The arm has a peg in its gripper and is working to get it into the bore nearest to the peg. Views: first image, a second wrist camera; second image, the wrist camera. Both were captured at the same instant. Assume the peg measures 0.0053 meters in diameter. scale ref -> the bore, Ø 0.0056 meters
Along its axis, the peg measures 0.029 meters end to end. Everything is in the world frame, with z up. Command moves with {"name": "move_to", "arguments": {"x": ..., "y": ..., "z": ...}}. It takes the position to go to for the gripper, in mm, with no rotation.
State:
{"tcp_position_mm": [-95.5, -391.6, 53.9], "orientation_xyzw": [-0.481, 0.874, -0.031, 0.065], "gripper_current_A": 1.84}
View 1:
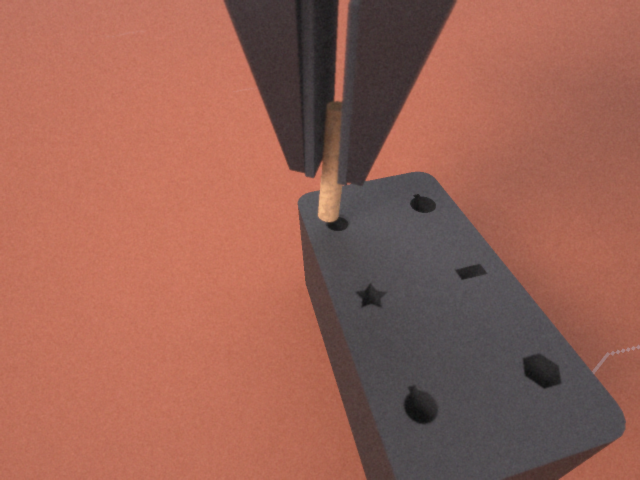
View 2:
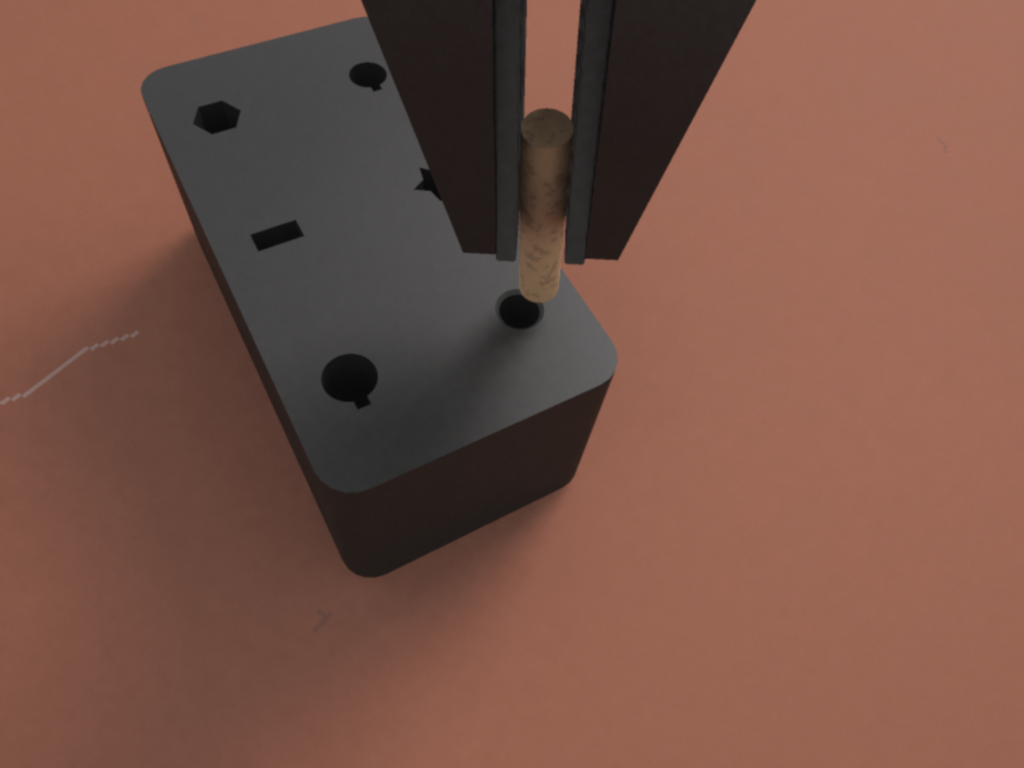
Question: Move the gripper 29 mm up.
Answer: {"name": "move_to", "arguments": {"x": -95.5, "y": -391.6, "z": 82.9}}
